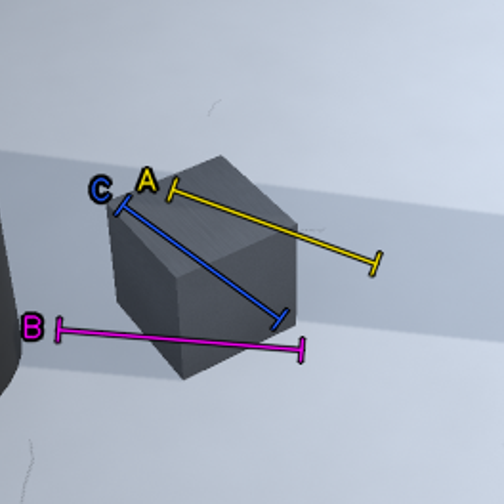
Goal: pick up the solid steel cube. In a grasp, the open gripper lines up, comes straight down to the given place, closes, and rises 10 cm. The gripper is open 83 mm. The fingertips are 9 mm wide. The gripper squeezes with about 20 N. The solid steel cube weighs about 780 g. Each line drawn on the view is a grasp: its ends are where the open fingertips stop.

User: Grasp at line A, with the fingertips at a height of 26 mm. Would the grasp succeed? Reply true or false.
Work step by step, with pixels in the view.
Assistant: Open fingertips: (172, 189) and (375, 263)
Way in: clear.
The fingers overlap it by 21 mm from their tips.
They meet a corner or a slope.
That's too steep for friction to hold.
Answer: false
